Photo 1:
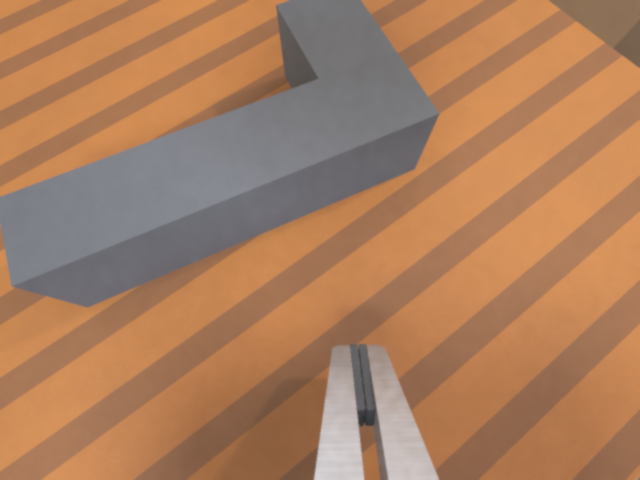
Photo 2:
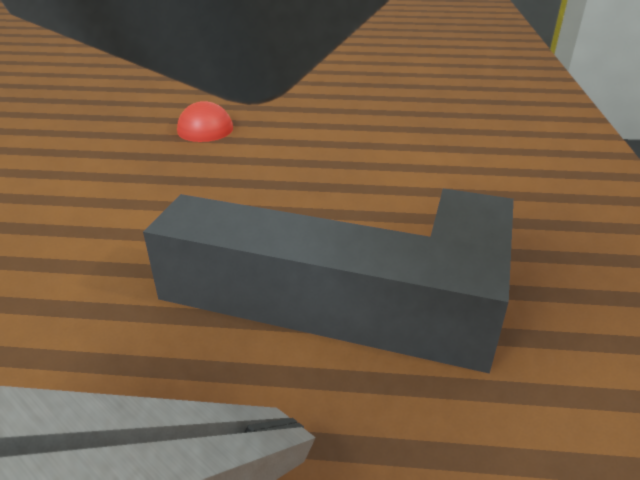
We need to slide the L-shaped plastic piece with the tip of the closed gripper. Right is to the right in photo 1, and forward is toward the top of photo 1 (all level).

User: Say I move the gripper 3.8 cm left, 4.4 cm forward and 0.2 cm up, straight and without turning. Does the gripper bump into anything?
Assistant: Yes.

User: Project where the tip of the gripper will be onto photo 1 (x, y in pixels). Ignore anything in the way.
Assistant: [237, 212]

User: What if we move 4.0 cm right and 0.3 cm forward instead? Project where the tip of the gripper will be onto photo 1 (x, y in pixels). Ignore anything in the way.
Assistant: [492, 340]
